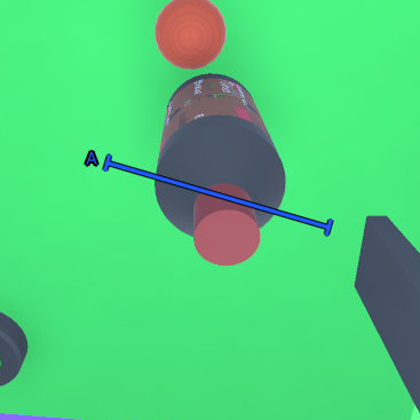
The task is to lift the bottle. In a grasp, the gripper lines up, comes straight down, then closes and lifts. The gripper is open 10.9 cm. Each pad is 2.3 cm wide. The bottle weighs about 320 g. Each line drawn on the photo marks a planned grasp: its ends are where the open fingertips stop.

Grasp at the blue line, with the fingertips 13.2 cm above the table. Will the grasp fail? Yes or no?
No
